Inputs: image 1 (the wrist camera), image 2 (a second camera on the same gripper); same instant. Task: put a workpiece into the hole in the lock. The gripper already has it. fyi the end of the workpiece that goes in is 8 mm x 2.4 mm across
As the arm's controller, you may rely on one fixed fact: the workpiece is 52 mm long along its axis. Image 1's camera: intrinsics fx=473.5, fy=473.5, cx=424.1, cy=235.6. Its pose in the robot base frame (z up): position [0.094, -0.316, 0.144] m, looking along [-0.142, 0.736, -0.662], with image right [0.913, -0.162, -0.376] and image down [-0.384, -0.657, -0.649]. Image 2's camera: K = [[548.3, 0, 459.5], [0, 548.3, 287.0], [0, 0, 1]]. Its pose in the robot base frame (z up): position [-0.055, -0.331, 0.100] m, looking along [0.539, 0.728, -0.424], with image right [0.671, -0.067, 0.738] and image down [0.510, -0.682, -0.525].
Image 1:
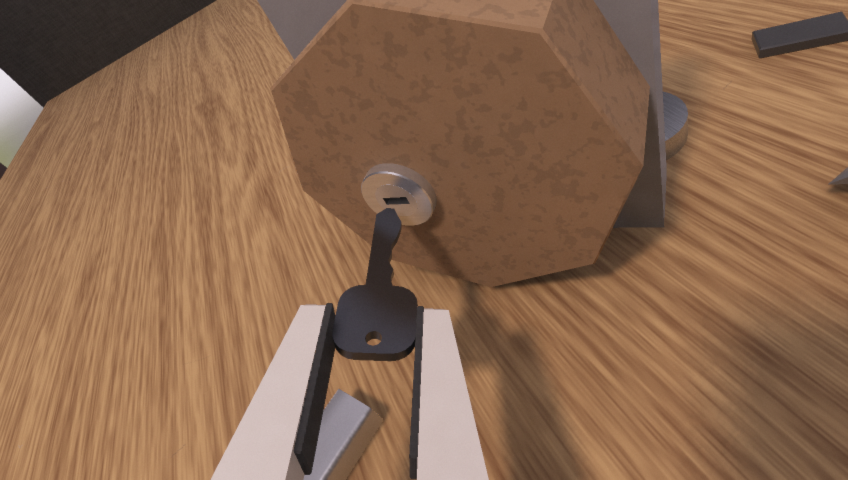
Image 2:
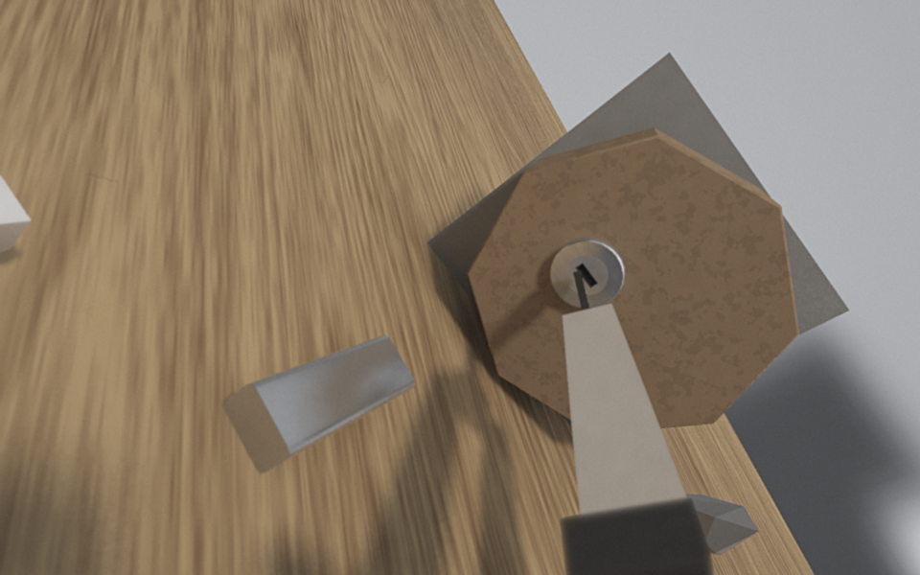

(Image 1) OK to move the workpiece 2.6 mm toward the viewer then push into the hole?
No. Swing the workpiece's tail end 13° to the left and 14° away from the viewer, pivoting on its leading end. Roll it 23° anticlockwise, as seen from its tail end. Then make that move, and guide it straight in.
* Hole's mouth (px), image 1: (396, 200)
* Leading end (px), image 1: (390, 211)
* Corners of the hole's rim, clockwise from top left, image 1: (382, 198), (406, 196), (410, 203), (386, 204)
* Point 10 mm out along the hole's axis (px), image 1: (384, 224)
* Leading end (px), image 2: (578, 276)
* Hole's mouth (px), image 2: (586, 275)
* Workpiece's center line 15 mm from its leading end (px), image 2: (584, 302)
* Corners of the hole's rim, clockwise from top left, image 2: (575, 267), (582, 262), (598, 283), (590, 288)
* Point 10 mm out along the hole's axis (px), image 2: (584, 285)
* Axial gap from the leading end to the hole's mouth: 2.7 mm
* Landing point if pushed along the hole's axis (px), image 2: (578, 273)
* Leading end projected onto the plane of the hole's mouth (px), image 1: (393, 204)
